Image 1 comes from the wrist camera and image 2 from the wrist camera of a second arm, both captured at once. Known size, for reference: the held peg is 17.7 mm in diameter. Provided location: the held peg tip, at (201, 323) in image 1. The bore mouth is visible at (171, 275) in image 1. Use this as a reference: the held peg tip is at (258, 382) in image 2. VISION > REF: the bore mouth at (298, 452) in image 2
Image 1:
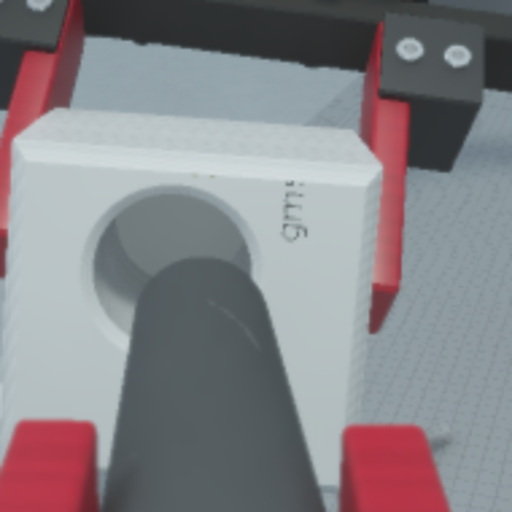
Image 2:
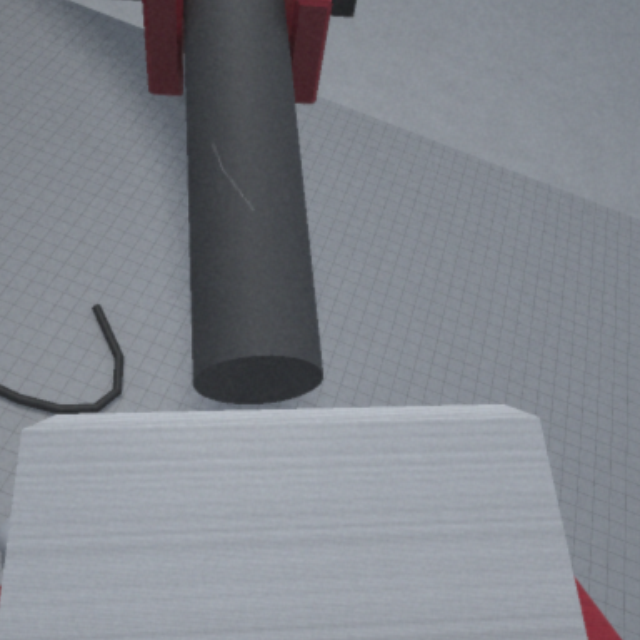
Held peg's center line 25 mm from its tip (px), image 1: (205, 389)
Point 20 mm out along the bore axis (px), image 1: (163, 320)
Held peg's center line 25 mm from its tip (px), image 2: (248, 226)
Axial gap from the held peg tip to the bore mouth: 11.0 mm
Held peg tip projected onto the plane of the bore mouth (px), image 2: (261, 460)
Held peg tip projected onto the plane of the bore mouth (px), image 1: (203, 298)
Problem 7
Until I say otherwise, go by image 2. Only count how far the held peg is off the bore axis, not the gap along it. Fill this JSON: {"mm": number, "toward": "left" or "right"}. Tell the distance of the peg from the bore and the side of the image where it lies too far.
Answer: {"mm": 4.8, "toward": "left"}
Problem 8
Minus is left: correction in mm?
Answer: 4.8 mm
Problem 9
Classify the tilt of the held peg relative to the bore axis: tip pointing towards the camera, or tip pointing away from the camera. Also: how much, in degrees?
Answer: 2° away
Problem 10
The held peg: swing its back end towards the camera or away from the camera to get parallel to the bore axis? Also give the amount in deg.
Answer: 2° away
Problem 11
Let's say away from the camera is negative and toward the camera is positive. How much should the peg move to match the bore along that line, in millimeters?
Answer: +2.7 mm
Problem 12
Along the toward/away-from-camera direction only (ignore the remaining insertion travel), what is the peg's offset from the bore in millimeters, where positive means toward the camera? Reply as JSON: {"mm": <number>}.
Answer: {"mm": -2.7}
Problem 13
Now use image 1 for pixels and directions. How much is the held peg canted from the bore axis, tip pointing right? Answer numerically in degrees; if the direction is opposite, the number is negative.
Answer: -2
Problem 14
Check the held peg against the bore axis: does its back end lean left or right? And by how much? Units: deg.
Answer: 2° right
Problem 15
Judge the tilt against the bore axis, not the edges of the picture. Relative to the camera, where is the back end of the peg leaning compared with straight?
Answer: Toward the camera
